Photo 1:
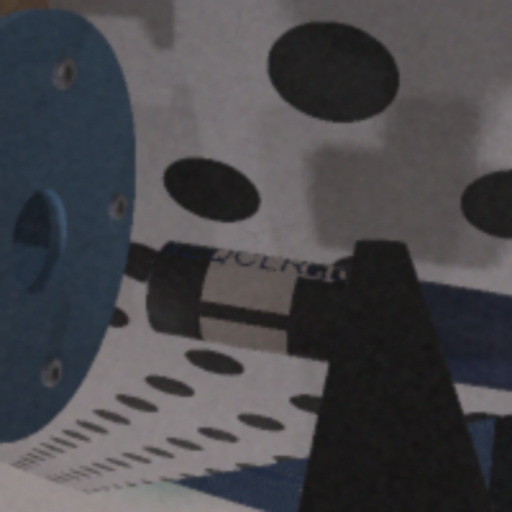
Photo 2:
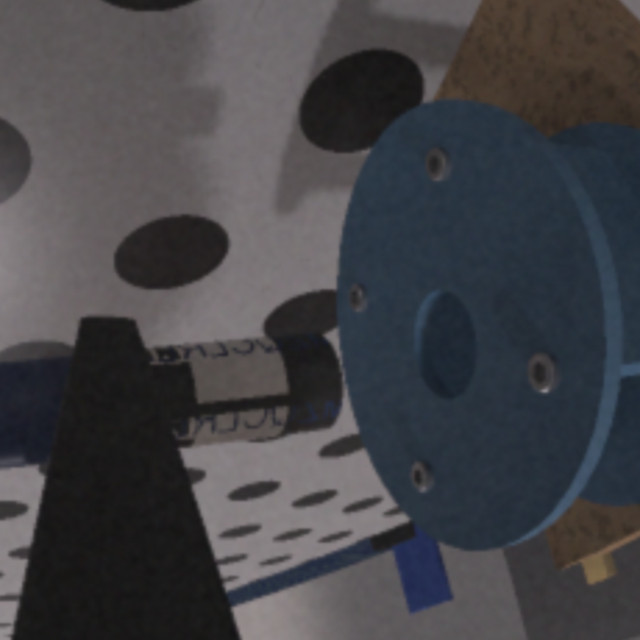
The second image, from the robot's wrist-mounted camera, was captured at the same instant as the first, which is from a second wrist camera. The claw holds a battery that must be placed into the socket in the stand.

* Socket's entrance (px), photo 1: (40, 241)
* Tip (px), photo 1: (161, 286)
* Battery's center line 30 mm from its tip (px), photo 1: (425, 329)
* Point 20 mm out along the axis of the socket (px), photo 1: (186, 265)
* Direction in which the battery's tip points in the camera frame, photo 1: [-0.99, -0.16, 0.02]
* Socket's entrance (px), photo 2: (443, 344)
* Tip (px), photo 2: (323, 380)
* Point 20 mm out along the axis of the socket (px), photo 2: (297, 358)
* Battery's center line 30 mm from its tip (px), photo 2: (44, 411)
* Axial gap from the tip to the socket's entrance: 17.8 mm
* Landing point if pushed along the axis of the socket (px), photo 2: (453, 366)
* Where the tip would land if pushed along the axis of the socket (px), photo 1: (31, 263)
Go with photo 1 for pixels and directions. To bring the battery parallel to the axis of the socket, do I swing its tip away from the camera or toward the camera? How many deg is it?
0°
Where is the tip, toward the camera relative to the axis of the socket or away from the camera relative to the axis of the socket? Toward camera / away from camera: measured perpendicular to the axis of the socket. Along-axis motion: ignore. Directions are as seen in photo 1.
Toward
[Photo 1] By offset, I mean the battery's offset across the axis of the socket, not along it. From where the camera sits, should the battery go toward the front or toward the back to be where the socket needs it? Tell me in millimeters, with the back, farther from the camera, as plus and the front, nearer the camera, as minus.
+1.3 mm
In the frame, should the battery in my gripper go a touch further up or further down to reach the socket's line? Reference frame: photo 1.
up
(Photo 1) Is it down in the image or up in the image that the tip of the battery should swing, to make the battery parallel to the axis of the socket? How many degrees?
0°
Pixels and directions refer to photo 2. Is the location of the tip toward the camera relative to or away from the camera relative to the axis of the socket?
Toward
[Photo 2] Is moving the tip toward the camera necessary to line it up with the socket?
No
